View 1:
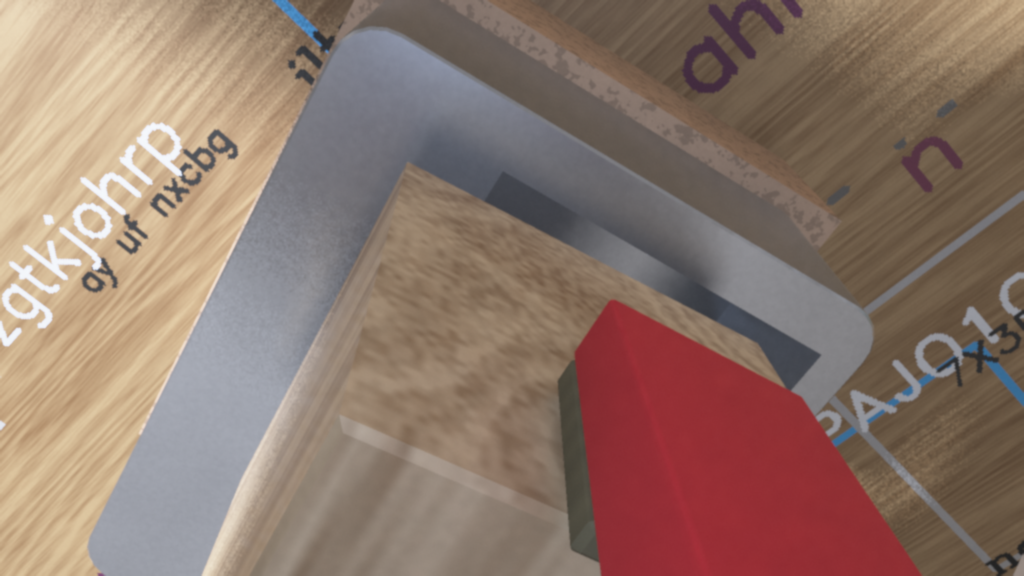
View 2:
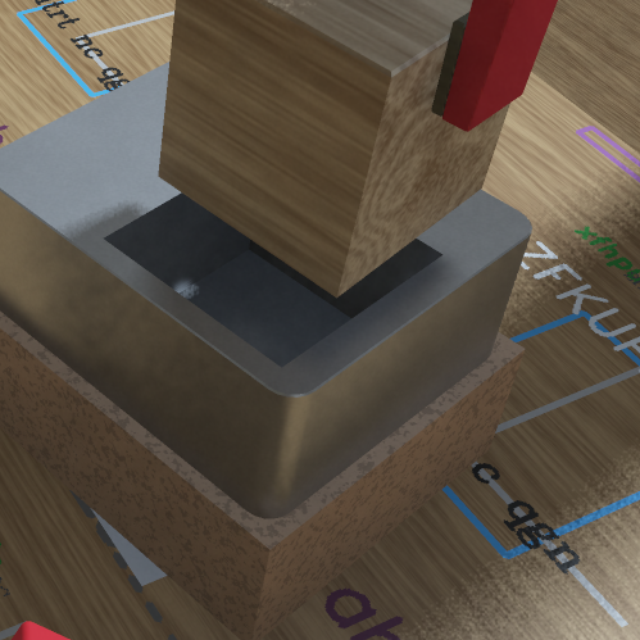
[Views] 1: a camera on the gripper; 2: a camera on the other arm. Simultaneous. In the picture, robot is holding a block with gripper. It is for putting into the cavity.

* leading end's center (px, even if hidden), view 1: (493, 410)
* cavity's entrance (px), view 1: (565, 407)
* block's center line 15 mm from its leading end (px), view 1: (495, 485)
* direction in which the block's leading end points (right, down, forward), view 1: [-0.04, -0.40, 0.91]
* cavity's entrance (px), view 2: (272, 246)
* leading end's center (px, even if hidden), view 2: (319, 184)
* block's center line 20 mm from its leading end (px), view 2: (336, 105)
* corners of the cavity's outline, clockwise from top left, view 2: (103, 238), (264, 144), (443, 254), (281, 367)
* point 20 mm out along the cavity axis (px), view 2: (285, 168)
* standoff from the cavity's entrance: 10.5 mm
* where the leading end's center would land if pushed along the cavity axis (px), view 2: (311, 224)
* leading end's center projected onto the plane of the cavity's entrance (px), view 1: (495, 366)
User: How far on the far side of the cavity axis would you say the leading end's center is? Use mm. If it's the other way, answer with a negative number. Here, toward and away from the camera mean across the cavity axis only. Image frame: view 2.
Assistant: 9.0
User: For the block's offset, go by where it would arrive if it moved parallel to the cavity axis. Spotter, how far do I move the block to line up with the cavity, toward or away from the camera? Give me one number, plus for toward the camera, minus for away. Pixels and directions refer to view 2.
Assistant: +9.0 mm
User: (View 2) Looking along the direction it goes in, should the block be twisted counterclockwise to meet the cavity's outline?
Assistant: No.
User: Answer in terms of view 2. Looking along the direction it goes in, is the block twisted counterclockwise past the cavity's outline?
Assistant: Yes.
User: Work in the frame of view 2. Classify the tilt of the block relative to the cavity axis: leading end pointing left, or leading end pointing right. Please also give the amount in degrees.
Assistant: 1° left
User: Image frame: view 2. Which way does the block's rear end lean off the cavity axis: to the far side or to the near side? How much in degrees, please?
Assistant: 3° to the near side
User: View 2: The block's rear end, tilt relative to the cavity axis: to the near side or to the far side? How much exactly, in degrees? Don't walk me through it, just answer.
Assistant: 3° to the near side
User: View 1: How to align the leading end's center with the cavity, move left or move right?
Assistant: right
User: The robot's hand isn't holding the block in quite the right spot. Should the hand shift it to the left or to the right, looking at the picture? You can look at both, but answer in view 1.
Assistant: It should shift it to the right.
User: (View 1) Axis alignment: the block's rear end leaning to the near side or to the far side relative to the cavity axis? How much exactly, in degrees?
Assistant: 1° to the near side
